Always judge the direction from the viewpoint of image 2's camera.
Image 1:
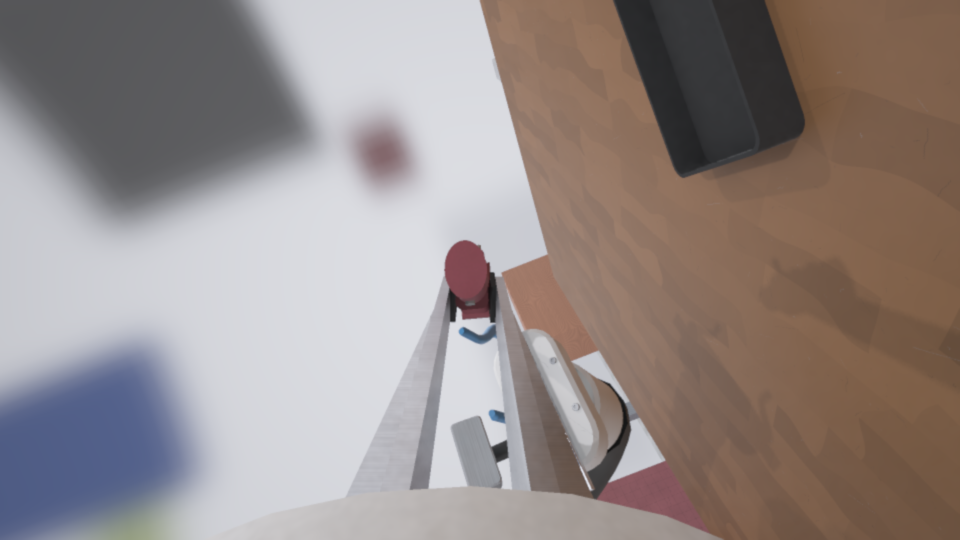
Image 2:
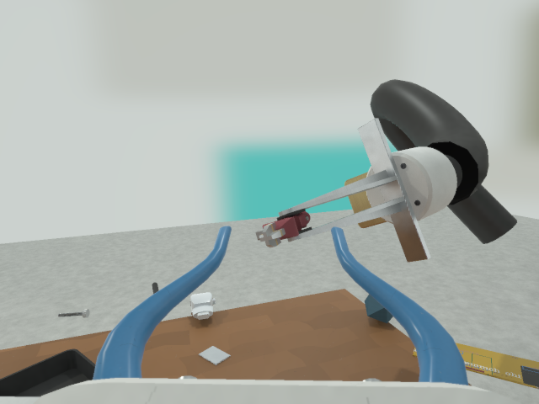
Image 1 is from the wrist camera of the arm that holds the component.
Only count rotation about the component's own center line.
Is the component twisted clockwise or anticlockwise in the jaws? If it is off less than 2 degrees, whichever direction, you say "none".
Clockwise

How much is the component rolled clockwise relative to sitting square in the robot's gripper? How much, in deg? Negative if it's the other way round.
5
